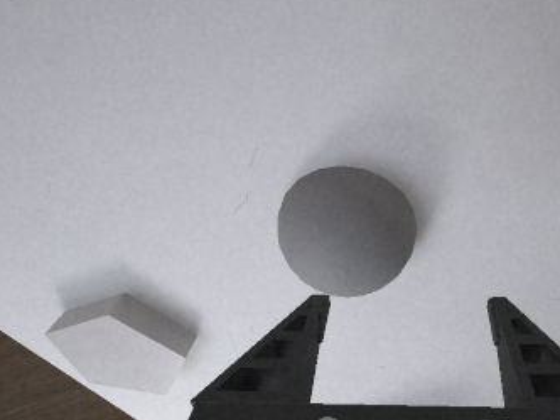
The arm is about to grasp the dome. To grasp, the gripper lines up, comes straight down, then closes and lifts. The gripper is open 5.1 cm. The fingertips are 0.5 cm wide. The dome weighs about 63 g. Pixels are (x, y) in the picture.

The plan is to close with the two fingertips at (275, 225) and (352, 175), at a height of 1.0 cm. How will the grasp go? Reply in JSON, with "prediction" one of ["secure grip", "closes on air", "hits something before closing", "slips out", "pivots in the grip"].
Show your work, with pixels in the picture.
Way in: a finger hits the dome at (277, 228).
Answer: {"prediction": "hits something before closing"}
